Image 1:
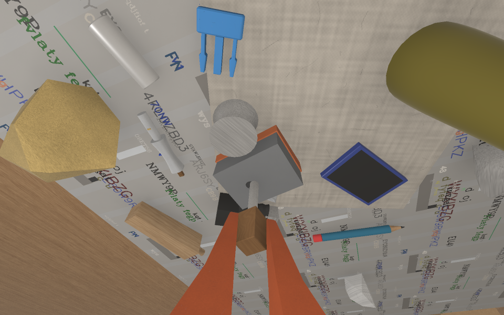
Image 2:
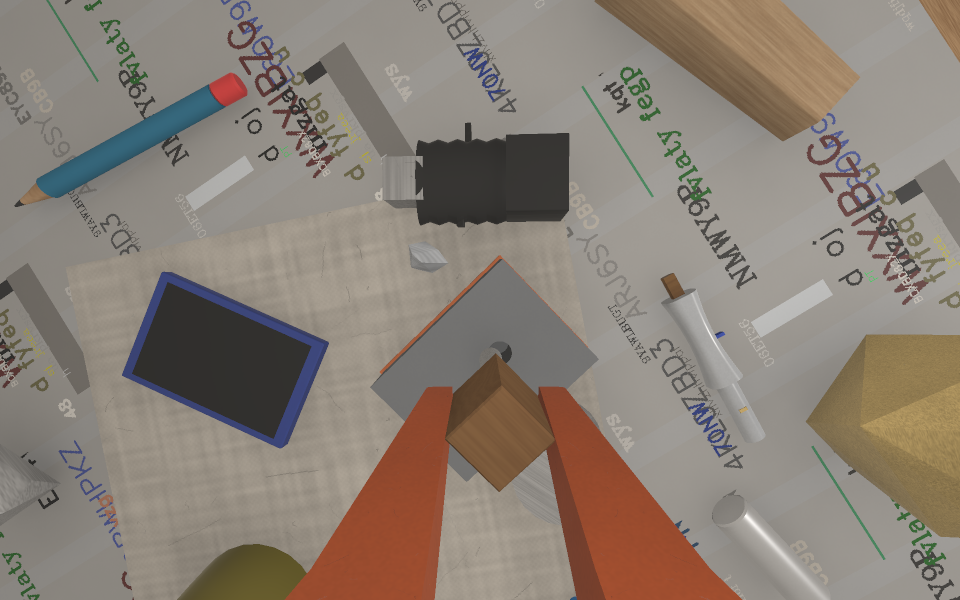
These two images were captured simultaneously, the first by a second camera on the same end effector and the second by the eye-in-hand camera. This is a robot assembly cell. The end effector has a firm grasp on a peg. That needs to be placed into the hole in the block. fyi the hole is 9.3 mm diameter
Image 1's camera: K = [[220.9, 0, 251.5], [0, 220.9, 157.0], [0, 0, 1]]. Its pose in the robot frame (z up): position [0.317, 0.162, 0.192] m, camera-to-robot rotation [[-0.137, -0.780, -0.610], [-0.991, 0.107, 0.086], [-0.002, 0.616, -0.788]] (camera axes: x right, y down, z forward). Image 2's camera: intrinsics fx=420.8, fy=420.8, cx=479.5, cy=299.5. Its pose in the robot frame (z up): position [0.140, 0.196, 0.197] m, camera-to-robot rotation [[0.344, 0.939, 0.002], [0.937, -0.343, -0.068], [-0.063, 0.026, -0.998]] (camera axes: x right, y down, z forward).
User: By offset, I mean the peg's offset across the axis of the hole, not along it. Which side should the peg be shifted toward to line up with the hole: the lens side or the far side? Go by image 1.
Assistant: the far side
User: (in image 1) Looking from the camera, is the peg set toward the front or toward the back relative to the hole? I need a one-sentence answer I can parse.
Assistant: It is set toward the front.
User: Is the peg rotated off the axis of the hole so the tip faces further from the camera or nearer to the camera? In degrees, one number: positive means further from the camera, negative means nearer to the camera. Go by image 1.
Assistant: 1
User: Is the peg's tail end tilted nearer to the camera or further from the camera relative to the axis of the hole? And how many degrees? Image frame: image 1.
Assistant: 1° nearer
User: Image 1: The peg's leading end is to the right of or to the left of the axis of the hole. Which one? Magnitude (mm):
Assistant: 3.8 mm right
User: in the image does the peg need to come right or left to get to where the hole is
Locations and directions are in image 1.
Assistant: left
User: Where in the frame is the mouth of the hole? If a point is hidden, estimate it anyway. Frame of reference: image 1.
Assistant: (250, 185)
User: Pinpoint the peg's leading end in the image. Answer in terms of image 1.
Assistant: (254, 184)
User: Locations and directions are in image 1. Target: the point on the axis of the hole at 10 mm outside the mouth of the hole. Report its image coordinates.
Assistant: (249, 191)
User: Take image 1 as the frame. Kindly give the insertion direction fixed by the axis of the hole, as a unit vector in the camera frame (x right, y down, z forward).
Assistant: [0.05, -0.55, 0.83]
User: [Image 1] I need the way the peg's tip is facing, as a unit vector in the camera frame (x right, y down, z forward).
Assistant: [0.05, -0.53, 0.84]
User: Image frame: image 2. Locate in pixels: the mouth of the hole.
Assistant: (499, 353)
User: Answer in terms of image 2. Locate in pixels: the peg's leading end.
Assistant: (490, 358)
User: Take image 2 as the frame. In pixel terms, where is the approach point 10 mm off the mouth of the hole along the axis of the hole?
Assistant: (501, 359)
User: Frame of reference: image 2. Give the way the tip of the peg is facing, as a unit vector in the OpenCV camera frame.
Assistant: [0.00, -0.11, 0.99]
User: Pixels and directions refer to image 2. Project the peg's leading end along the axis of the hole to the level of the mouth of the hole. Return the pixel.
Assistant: (490, 358)
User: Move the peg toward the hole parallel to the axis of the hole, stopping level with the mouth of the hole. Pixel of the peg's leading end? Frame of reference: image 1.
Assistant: (254, 184)
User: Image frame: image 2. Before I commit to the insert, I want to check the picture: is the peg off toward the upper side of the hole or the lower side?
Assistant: It's off toward the lower side in the picture.
